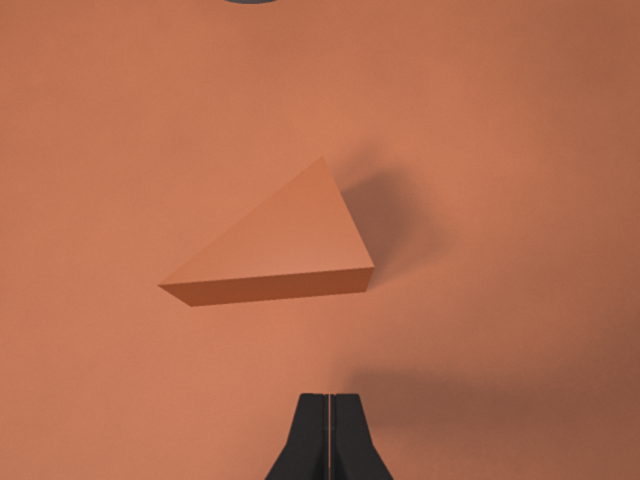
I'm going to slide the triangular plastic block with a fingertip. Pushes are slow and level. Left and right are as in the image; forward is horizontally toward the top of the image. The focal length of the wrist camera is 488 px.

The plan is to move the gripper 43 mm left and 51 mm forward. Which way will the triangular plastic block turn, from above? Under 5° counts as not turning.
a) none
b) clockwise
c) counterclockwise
b
